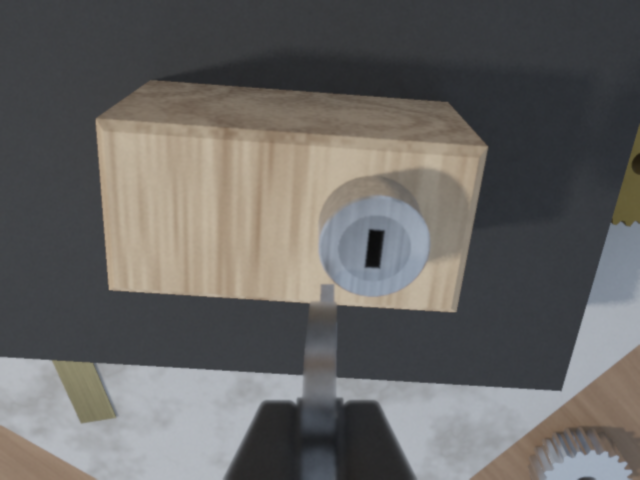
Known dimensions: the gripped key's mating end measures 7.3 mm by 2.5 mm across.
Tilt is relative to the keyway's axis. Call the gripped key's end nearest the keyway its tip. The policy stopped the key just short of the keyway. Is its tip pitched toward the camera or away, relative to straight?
Its tip is pitched away from the camera.
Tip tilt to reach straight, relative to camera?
4° toward the camera.
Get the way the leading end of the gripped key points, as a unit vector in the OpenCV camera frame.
[0.03, -0.35, 0.94]
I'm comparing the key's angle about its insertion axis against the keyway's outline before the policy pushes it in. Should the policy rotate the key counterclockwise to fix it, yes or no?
No.
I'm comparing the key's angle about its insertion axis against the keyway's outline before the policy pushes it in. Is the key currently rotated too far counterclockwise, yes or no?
Yes.
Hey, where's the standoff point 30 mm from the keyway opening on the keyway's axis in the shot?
(391, 341)
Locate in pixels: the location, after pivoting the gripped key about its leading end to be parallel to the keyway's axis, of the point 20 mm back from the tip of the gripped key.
(329, 358)
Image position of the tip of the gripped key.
(327, 294)
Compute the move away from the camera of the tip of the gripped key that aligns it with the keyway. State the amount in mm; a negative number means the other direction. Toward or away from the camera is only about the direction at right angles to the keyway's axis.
-8
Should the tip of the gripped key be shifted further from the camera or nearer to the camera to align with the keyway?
Nearer
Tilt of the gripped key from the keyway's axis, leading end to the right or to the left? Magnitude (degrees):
1° right
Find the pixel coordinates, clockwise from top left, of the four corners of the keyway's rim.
(368, 228), (385, 229), (380, 268), (364, 267)
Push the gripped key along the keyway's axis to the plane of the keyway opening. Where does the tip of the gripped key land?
(327, 290)
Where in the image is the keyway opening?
(374, 249)
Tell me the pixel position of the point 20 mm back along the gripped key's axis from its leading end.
(325, 350)
